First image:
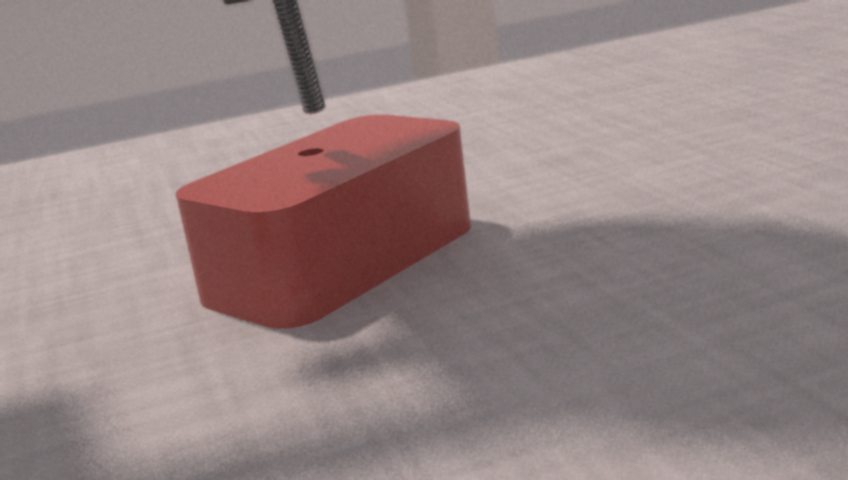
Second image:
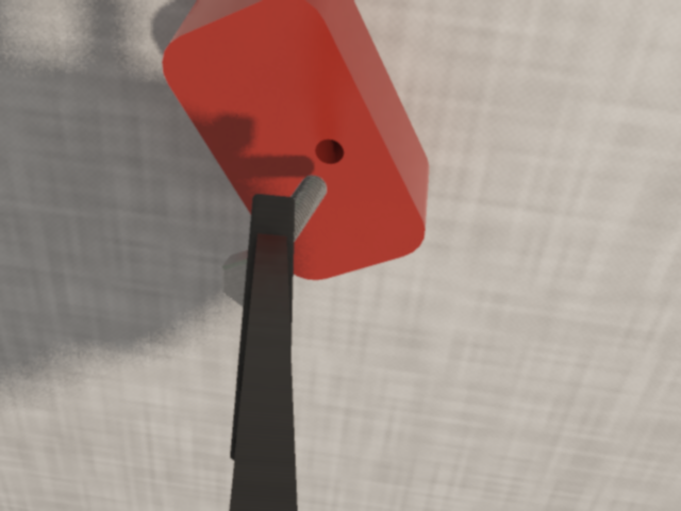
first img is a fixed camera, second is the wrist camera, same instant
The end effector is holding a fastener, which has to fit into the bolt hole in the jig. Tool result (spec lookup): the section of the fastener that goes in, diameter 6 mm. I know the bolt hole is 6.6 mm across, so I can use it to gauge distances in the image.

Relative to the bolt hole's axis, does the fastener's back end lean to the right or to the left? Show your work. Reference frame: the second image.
Tip at (314, 186)
10 mm back along its center line: (300, 206)
If it were straight, that would be at (307, 213)
The difference has a component of 8.5 px to the left
At about 4.84 px/mm, that's 8.5 / 4.84 = 1.8 mm
Its back end leans asin(1.8 / 10) = 10° that way, so its tip points to the right
So: Left
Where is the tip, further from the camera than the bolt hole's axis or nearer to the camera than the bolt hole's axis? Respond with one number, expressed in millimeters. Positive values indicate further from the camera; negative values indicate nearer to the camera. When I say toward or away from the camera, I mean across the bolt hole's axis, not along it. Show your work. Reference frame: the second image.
The second image: tip at (314, 186), bolt hole at (329, 151)
The first image: tip at (314, 109), bolt hole at (310, 152)
Let g be the gap along the axis, d the offset away from the second image's camera, and s the offset to the right in the second image
s ≈ -1.4 mm
In the second image it looks 8.1 mm out along the axis: 0.54 g + 0.84 d + 0.01 s = 8.1
In the first image it looks 10.2 mm out along the axis: 0.96 g + 0.02 d + 0.27 s = 10.2
Solving: g = 11.0 mm, d = 2.6 mm
So: 2.6
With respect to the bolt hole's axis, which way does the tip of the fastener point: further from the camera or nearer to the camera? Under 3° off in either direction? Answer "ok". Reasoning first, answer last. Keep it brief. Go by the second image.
Tip at (314, 186)
10 mm back along its center line: (300, 206)
If it were straight, that would be at (307, 213)
The difference has a component of 4.3 px nearer to the camera
At about 3.87 px/mm, that's 4.3 / 3.87 = 1.1 mm
Its back end leans asin(1.1 / 10) = 6° that way, so its tip points further from the camera
So: Further
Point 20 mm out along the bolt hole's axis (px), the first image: (297, 73)
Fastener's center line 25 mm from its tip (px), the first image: (287, 12)
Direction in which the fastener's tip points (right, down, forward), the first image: [0.19, 0.82, 0.54]
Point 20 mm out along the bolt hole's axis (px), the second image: (317, 203)
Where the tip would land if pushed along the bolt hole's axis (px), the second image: (321, 159)
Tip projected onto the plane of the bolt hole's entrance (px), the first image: (321, 151)
